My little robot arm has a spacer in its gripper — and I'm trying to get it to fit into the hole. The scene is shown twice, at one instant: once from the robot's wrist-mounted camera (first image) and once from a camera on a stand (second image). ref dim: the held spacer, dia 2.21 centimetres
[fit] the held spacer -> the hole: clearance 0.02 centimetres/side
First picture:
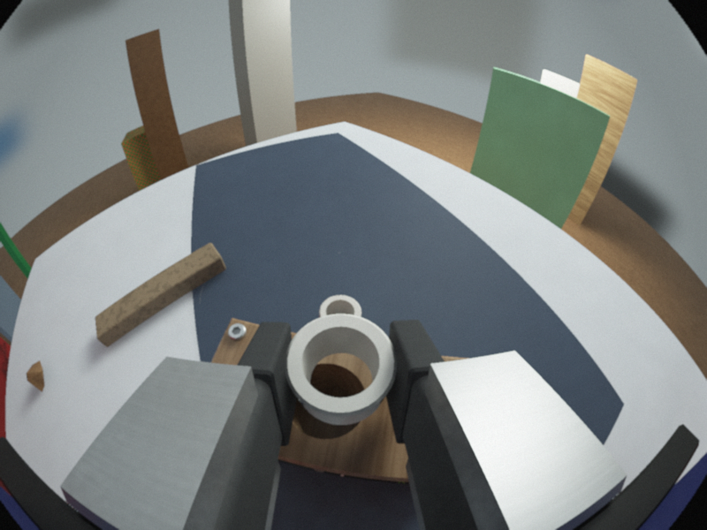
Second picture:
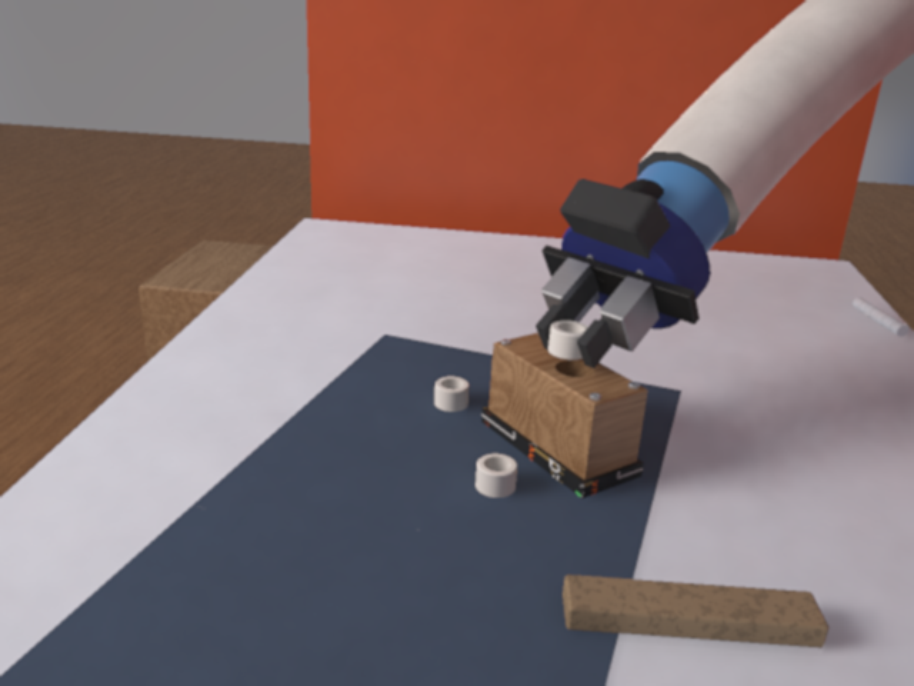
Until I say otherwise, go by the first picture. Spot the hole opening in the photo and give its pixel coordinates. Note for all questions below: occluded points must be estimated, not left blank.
[325, 399]
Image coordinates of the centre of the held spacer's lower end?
[341, 381]
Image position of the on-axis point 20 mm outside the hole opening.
[319, 377]
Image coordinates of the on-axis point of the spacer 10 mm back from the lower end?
[340, 367]
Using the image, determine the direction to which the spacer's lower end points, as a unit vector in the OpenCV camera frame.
[0.00, 0.67, 0.74]
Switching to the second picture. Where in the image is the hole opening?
[574, 368]
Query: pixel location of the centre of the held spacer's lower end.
[567, 351]
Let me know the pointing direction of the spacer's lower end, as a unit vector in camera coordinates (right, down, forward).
[-0.06, 0.91, 0.40]
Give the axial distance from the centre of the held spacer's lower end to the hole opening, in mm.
10
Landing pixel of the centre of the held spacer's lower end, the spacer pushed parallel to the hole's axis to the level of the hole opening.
[566, 367]
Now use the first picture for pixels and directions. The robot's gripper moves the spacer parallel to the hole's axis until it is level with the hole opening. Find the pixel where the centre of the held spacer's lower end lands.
[341, 391]
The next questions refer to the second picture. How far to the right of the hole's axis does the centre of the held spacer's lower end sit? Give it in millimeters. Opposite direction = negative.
-5
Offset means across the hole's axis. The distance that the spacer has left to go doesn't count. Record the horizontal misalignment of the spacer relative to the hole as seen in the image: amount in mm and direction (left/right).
5 mm left
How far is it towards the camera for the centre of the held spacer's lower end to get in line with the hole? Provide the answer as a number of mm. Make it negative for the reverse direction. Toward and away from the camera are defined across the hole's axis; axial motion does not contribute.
1
